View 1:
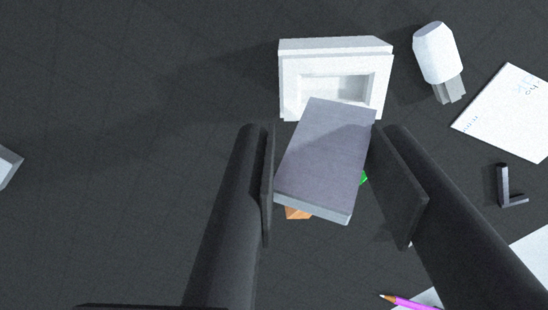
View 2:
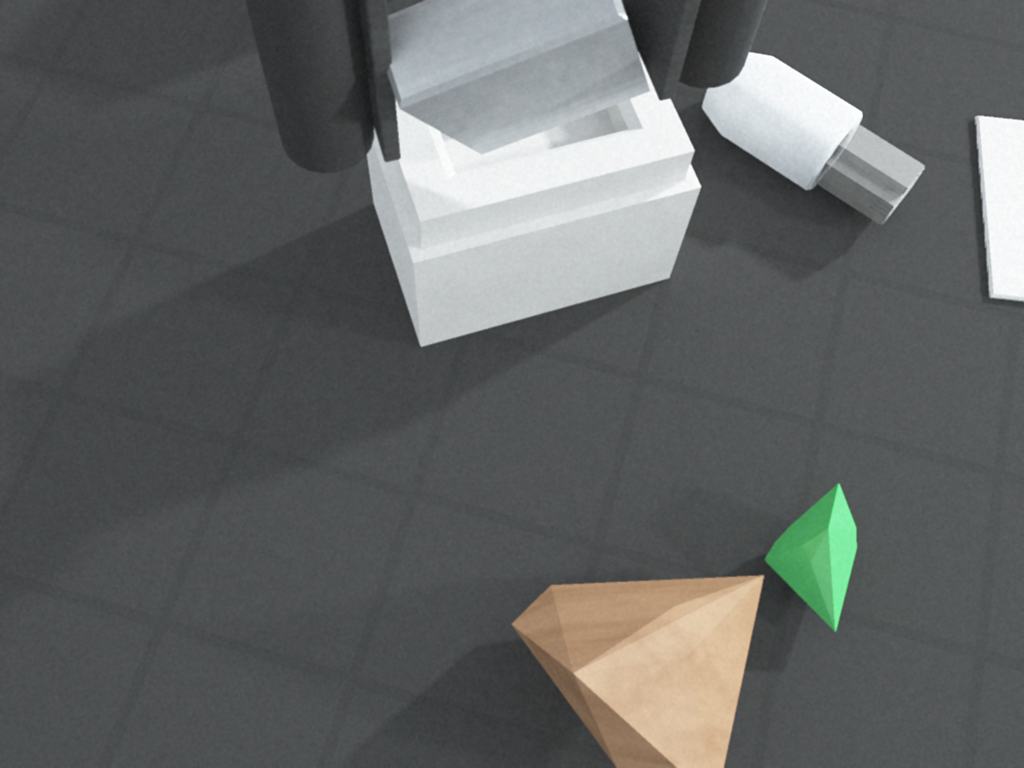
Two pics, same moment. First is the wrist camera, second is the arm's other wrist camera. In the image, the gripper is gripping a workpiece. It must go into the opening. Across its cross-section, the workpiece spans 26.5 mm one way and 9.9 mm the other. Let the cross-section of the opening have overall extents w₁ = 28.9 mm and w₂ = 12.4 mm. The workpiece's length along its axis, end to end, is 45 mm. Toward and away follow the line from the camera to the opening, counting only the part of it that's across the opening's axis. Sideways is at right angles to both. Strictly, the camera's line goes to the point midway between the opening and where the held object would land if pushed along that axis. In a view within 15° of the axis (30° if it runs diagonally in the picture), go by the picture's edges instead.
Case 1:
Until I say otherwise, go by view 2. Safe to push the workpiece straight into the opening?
Not yet. Swing the workpiece's back end 10 deg to the right and 30 deg further from the camera, pivoting on its tip. Shift the workpiece 3 mm to the left and 4 mm further from the camera. Then guide it straight in.
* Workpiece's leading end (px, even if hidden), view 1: [341, 110]
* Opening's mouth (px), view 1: [334, 90]
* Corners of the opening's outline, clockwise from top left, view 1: [301, 77], [370, 75], [366, 103], [301, 105]
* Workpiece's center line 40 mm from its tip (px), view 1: [312, 194]
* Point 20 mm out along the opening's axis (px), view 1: [343, 108]
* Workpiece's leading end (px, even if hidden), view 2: [554, 92]
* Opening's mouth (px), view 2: [530, 113]
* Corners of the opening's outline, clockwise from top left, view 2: [431, 104], [603, 63], [630, 123], [454, 167]
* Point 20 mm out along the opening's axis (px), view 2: [538, 24]
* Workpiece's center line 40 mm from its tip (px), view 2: [503, 30]
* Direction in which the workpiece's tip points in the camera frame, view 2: [0.19, -0.10, 0.98]
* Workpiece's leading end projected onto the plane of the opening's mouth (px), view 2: [550, 135]
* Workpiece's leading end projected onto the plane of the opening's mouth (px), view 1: [337, 101]
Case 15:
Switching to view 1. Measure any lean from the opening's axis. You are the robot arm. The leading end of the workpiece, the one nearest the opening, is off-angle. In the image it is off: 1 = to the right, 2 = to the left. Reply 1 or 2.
1
